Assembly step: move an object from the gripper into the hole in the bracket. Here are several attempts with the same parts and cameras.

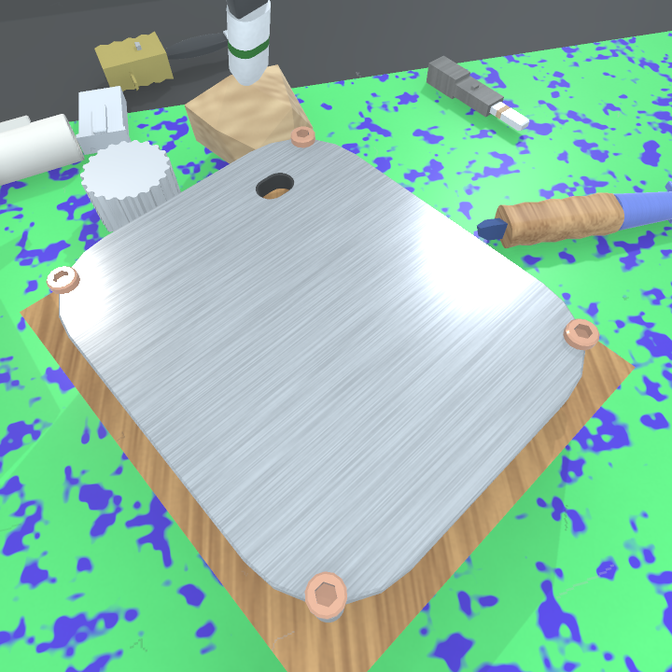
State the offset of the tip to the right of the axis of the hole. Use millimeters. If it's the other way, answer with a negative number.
-1.8

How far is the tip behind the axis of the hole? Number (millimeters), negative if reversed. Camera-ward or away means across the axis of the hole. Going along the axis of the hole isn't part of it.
-1.4

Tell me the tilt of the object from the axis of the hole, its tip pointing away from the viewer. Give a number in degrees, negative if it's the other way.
14

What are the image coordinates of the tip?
x=248, y=76

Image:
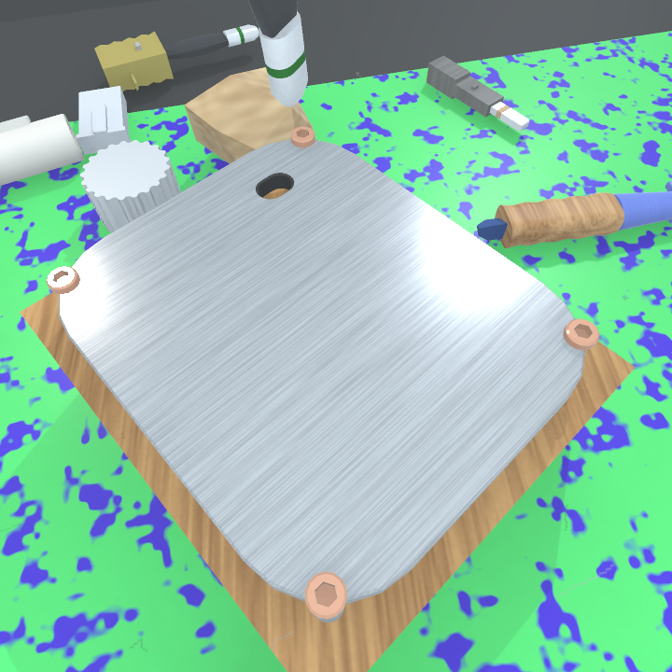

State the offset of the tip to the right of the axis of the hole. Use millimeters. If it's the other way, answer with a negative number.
5.1

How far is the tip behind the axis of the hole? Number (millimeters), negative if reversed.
-6.4

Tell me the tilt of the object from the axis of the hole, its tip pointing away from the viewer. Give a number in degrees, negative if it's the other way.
8

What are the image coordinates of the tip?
x=291, y=97

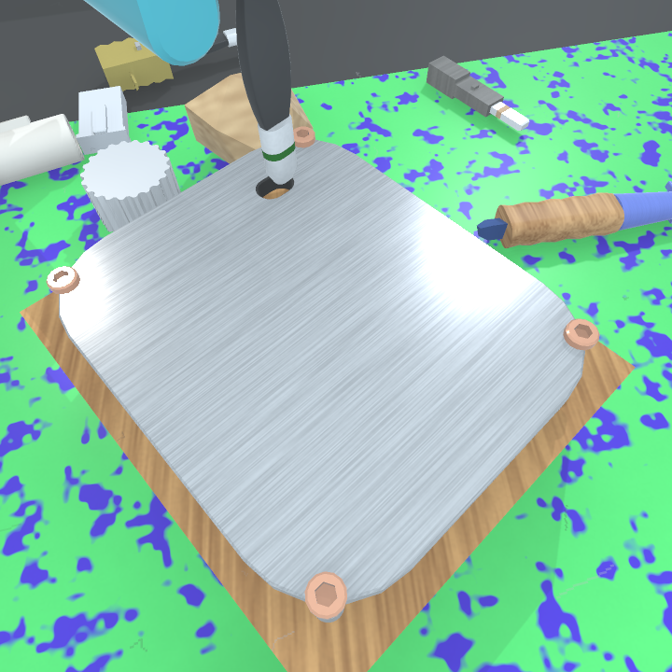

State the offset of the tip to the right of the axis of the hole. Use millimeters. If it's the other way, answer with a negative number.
2.0

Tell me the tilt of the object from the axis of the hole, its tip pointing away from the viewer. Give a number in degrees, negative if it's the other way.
-2

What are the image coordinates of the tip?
x=283, y=177

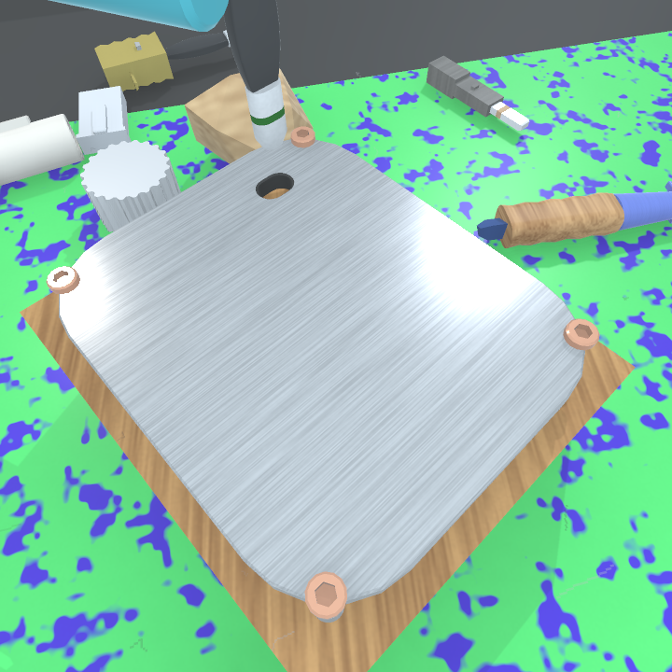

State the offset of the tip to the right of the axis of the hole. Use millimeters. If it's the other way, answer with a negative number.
0.8

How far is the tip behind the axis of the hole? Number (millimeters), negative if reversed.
4.8

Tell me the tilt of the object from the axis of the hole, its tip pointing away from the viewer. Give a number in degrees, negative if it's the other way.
-1

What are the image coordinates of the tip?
x=272, y=144

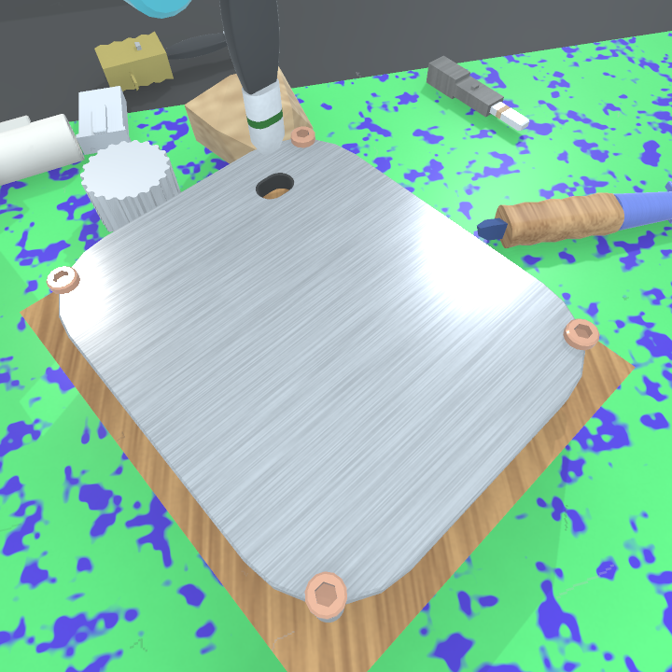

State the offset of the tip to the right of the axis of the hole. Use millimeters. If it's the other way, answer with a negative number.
0.0

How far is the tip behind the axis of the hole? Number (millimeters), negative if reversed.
0.0

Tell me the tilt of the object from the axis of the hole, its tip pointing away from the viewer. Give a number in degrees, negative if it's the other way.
0

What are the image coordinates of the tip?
x=269, y=148

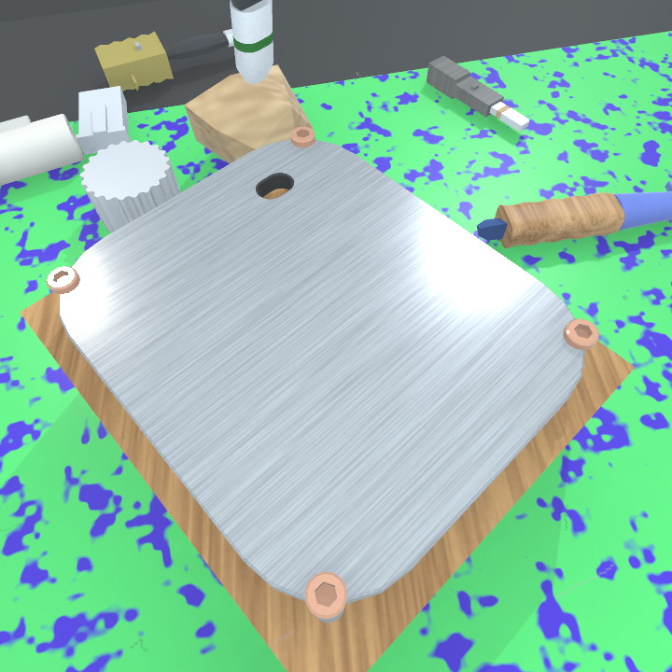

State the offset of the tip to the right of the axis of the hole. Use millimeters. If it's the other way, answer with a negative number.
-0.6

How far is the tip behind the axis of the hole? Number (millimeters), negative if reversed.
2.3

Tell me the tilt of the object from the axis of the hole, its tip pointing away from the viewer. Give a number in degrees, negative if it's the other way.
5

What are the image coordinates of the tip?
x=255, y=76

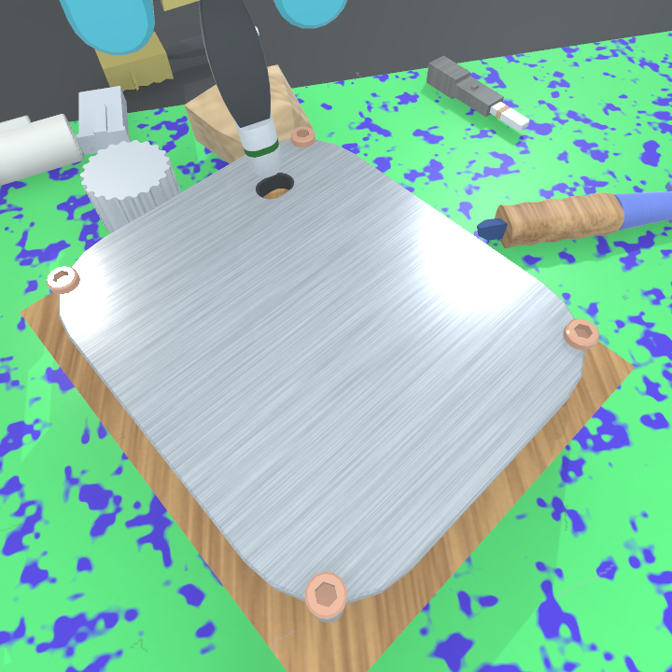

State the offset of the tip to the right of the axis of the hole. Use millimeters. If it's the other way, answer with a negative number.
-0.9

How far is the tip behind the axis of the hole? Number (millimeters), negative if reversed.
1.3

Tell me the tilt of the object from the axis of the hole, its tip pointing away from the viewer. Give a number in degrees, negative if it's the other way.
4

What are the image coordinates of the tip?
x=268, y=171

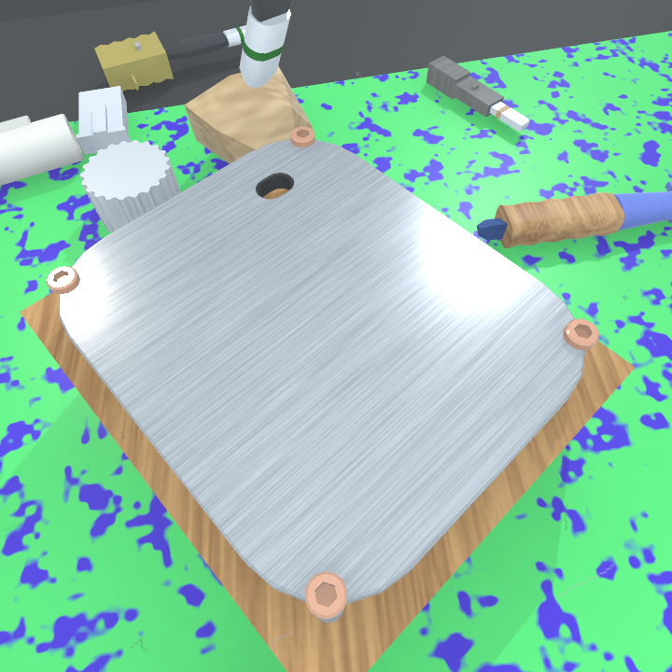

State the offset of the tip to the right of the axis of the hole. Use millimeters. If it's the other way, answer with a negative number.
-0.6

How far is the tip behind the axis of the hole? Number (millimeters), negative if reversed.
1.2

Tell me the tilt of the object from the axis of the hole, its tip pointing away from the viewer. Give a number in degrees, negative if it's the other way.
13

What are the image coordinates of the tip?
x=256, y=80
